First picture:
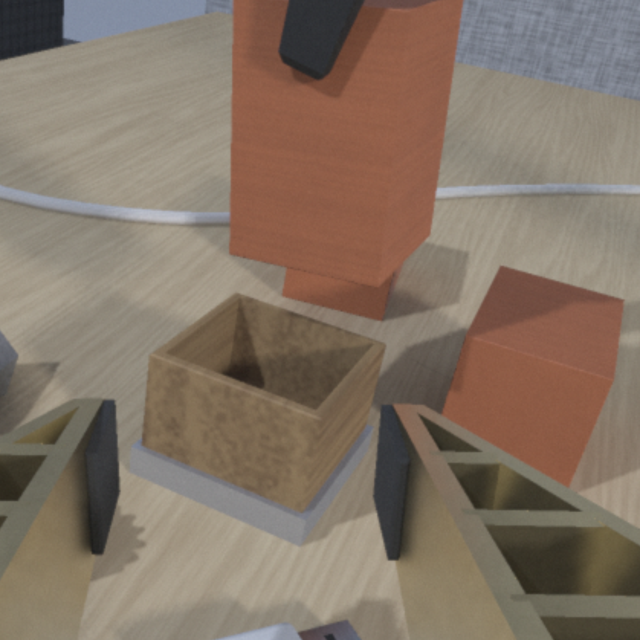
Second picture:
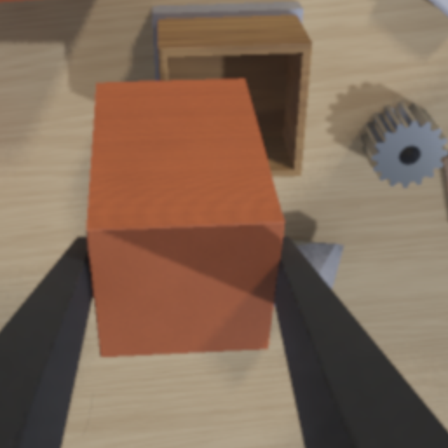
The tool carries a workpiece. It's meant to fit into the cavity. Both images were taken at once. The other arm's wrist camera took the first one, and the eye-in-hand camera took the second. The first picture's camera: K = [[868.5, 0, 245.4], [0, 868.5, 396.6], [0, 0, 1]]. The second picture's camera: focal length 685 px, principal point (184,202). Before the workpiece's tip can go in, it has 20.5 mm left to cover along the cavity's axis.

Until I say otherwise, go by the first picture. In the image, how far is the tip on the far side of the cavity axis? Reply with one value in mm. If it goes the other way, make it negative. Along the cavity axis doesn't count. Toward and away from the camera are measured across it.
+16
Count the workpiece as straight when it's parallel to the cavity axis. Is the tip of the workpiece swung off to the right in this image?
Yes.
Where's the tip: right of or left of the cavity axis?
right
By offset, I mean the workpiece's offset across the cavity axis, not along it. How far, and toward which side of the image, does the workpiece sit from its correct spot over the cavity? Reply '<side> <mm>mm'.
right 9mm
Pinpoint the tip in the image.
(332,245)
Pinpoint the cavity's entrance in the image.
(273,348)
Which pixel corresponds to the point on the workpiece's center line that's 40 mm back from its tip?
(347,61)
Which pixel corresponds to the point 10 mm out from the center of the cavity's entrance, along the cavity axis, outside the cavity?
(280,308)
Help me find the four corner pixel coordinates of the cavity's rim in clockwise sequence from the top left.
(164,352), (239,297), (374,343), (316,410)
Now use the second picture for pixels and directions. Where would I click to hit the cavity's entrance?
(234,116)
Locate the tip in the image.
(171,142)
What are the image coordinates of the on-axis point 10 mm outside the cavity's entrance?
(237,132)
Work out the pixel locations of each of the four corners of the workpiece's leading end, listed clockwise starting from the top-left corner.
(96,82), (244,78), (236,194), (105,199)
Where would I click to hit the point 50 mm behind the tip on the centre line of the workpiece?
(184,285)
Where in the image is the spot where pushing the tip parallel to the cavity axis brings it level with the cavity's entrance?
(170,107)
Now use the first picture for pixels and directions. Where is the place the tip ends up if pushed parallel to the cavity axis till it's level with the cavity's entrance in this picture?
(317,324)
